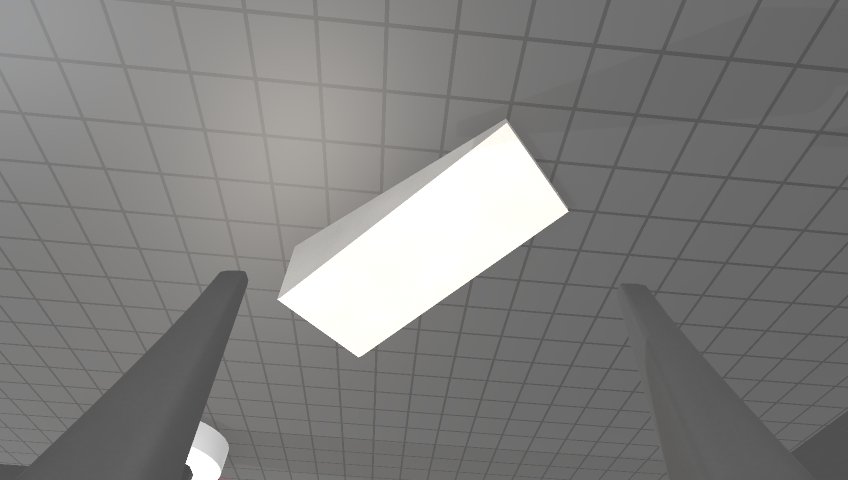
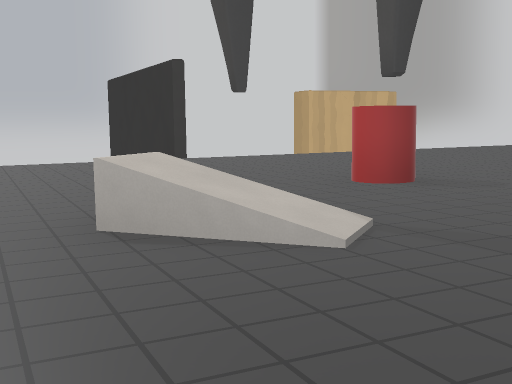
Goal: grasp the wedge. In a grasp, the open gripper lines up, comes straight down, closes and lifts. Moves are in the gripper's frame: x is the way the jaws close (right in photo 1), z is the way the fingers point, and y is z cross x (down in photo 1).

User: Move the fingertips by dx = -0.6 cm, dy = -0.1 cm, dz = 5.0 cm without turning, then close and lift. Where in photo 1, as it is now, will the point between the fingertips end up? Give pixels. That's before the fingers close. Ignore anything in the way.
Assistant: (417, 177)

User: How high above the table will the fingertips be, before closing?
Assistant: 1.0 cm

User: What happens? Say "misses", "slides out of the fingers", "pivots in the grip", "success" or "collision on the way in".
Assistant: slides out of the fingers
